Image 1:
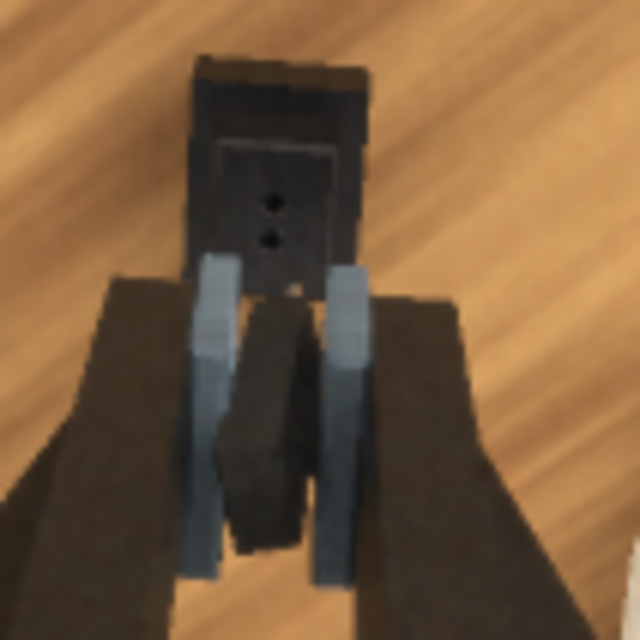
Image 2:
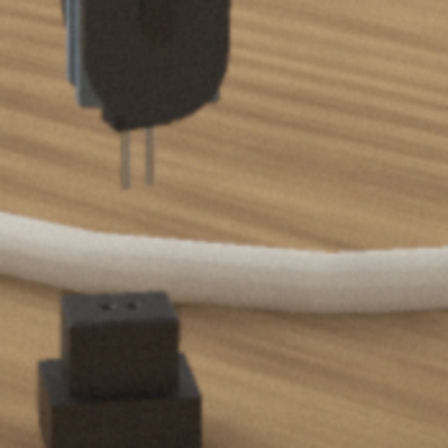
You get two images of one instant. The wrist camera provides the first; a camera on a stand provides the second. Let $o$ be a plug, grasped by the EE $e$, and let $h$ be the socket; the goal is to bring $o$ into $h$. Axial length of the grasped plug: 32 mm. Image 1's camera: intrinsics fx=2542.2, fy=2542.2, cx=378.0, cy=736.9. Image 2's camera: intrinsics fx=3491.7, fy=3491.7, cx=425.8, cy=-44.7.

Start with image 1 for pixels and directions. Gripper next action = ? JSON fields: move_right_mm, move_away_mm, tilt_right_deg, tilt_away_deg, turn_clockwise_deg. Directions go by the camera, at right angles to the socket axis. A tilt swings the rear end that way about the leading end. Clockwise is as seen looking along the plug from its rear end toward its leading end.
{"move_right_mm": -2.0, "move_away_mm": -2.0, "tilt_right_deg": 3, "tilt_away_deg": 1, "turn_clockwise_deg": 15}
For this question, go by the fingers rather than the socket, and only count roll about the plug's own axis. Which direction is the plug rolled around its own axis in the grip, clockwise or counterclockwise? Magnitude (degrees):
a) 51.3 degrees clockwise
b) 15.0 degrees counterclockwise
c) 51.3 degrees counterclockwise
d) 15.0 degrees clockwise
b
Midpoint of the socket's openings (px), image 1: (272, 223)
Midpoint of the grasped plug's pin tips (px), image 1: (298, 310)
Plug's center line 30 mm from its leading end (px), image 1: (259, 485)
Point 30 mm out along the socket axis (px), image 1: (261, 379)
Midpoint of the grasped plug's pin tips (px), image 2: (137, 186)
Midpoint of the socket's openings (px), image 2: (119, 306)
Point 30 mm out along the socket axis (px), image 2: (120, 12)
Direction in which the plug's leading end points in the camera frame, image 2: [-0.02, 0.95, 0.31]
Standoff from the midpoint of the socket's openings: 12 mm
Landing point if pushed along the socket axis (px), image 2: (136, 297)
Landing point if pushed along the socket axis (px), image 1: (300, 254)
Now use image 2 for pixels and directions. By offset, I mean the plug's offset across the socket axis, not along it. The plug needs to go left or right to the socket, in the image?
Left
